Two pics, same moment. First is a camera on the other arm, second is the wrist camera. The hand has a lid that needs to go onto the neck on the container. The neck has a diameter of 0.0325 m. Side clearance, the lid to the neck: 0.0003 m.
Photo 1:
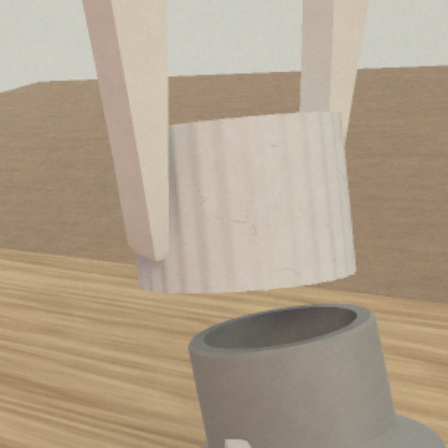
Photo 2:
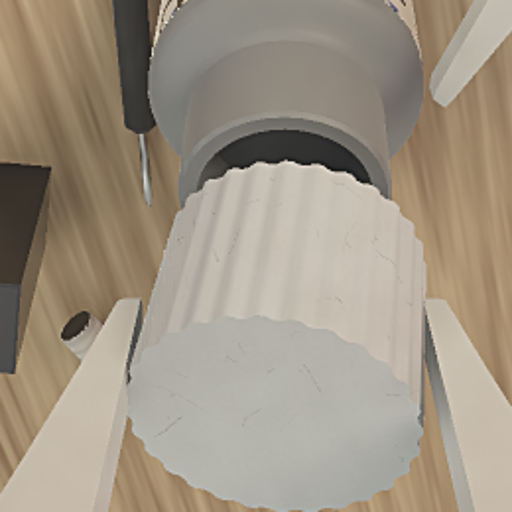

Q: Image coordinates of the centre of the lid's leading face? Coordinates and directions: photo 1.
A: [245, 278]
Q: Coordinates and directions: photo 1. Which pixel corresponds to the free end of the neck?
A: [279, 326]
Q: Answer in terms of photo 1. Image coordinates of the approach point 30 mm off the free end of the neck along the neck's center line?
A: [244, 157]
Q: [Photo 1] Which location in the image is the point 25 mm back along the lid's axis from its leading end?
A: [232, 136]
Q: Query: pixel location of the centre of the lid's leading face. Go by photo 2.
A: [296, 260]
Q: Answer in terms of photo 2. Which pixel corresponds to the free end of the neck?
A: [284, 196]
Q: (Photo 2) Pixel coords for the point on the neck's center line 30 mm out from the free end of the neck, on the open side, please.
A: [283, 363]
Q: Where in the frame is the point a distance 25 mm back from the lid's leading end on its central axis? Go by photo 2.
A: [273, 405]
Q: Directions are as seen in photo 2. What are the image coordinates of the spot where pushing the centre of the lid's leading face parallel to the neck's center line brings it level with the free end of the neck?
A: [296, 215]
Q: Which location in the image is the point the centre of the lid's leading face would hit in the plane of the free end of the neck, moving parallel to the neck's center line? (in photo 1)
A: [256, 328]
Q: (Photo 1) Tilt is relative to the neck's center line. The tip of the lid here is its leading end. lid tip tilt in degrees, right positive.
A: -6
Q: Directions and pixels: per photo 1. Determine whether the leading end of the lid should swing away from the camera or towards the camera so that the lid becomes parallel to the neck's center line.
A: away
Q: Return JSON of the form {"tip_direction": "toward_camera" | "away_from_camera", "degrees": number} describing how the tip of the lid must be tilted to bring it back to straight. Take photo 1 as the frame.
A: {"tip_direction": "away_from_camera", "degrees": 3}
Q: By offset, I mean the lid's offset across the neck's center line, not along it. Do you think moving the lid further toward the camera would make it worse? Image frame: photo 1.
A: No
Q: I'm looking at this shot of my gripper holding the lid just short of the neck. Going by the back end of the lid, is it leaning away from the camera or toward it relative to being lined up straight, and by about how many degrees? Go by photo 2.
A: Toward the camera, 2°
